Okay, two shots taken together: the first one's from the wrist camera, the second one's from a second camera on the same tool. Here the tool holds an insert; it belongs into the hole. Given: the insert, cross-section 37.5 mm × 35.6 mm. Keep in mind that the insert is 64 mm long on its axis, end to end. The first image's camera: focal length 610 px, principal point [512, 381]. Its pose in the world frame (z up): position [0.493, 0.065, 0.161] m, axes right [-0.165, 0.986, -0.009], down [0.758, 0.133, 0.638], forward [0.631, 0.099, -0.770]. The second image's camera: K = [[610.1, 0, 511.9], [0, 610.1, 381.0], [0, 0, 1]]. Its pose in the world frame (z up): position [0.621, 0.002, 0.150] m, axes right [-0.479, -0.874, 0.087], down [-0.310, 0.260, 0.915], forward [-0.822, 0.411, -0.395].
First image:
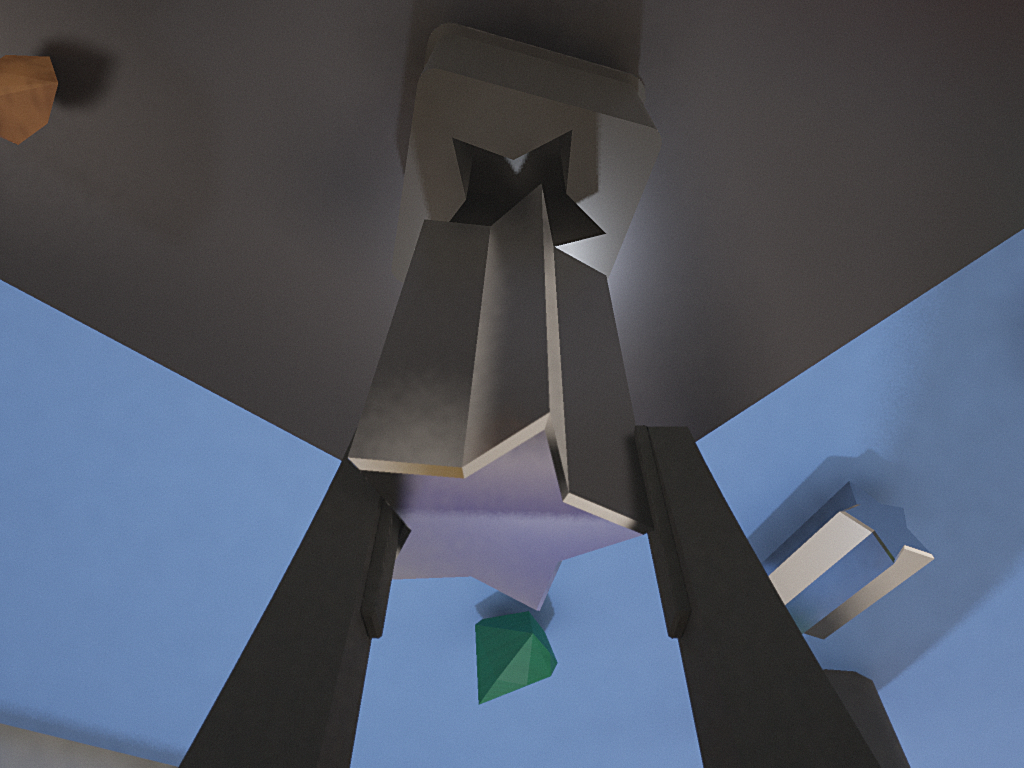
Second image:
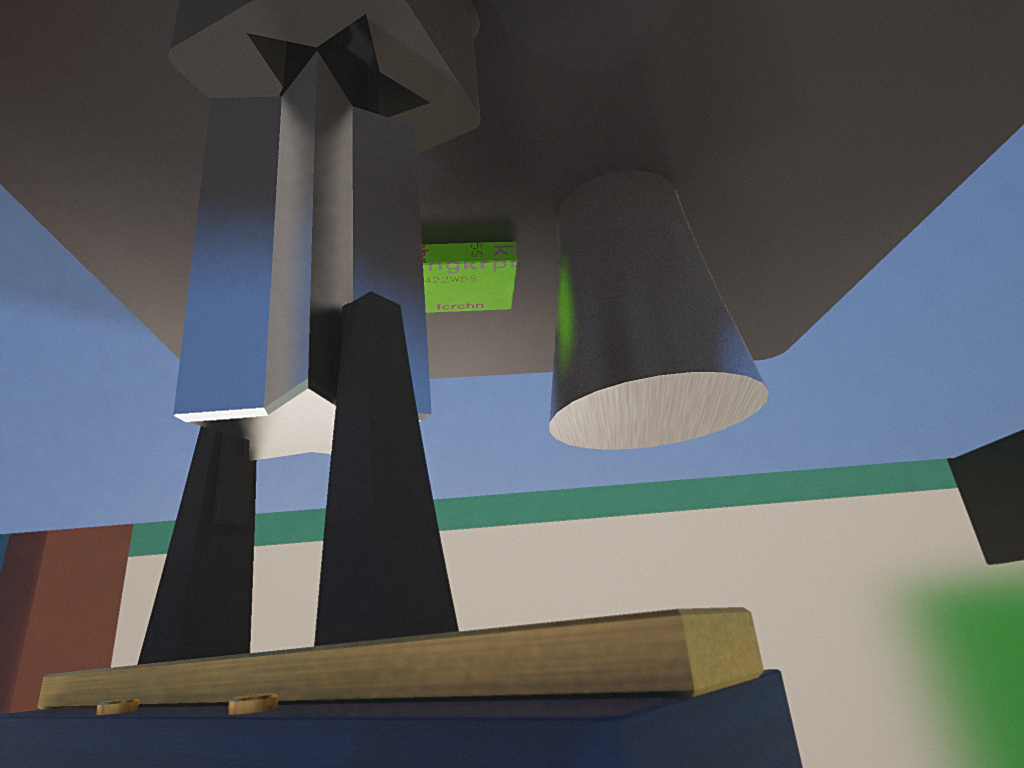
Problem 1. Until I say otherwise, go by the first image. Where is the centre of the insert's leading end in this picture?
[508, 272]

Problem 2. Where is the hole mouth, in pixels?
[517, 211]

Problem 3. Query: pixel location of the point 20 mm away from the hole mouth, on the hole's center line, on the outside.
[516, 255]

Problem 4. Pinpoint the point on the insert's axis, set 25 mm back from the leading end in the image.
[504, 343]

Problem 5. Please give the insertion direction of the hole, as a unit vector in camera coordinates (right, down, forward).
[0.01, -0.64, 0.77]

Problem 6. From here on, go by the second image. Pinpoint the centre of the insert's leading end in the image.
[318, 133]

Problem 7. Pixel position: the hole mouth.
[337, 92]

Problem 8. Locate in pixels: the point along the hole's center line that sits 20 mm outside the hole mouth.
[334, 162]

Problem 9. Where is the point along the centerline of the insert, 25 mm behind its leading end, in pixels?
[315, 234]

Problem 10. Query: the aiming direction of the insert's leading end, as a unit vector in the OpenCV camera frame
[-0.11, -0.91, 0.39]

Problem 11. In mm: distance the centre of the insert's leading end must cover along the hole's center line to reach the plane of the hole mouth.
17 mm

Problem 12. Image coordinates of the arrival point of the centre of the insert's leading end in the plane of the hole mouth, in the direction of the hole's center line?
[321, 73]

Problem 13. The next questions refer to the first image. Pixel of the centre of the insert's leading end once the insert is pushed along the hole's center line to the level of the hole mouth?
[509, 234]

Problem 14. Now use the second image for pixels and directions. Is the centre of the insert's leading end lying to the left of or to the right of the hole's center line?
left

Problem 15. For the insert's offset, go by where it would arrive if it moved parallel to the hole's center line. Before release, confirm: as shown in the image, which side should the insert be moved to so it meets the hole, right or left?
Right

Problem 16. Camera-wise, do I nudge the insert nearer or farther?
farther

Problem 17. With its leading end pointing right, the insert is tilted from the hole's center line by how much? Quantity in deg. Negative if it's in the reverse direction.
-1

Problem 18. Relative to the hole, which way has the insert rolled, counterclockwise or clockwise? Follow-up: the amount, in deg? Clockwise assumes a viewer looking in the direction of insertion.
14° counterclockwise

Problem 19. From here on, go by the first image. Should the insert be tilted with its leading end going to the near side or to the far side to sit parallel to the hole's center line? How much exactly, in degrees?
1° to the near side
